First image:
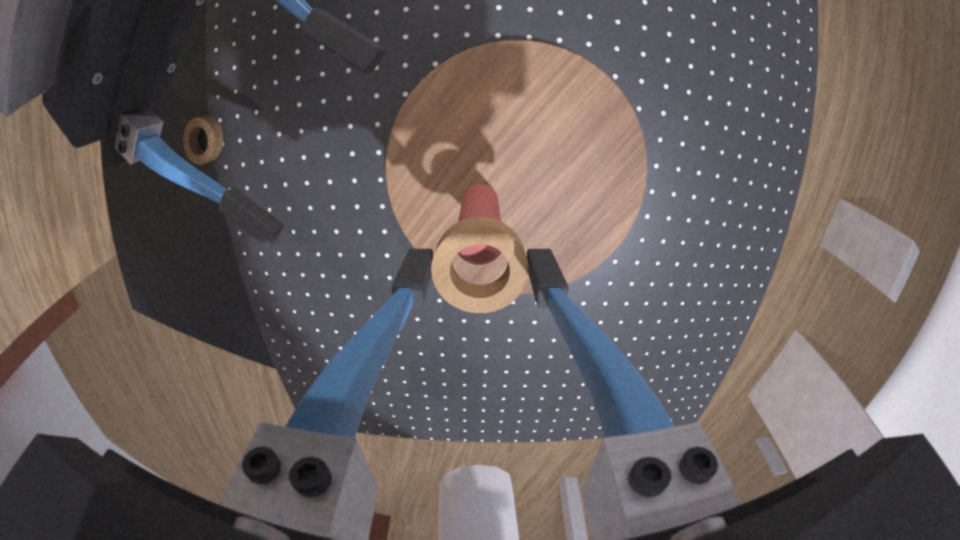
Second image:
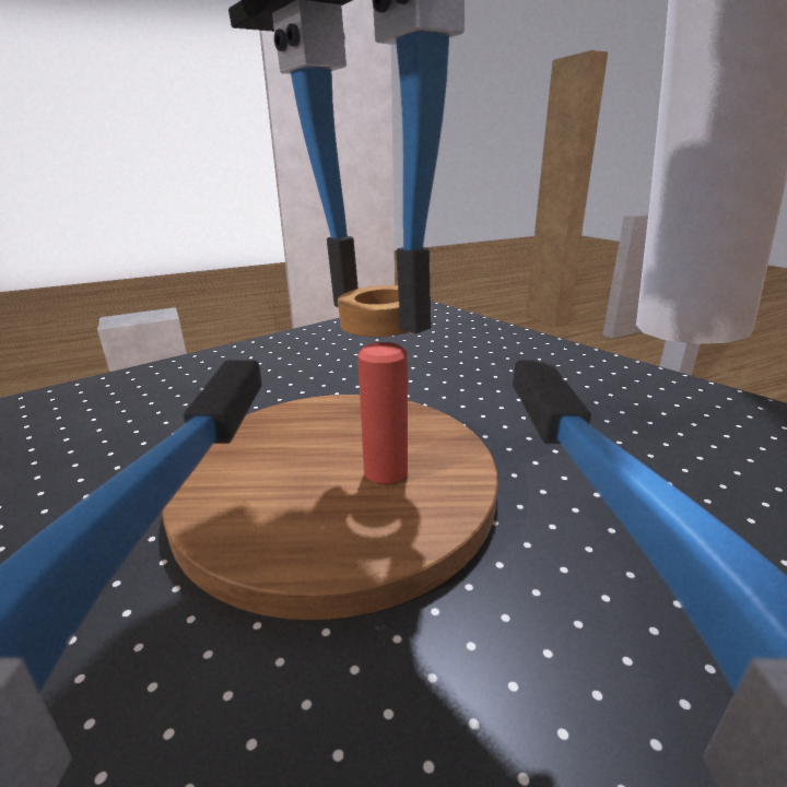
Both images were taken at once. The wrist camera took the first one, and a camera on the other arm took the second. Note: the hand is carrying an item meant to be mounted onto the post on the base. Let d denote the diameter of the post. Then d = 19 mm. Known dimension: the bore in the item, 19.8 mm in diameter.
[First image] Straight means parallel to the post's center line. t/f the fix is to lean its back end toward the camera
false

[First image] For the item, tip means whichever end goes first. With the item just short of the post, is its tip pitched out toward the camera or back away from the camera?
Back away from the camera

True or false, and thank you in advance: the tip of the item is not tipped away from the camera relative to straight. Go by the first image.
False

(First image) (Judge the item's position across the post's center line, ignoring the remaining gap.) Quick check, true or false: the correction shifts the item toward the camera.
True
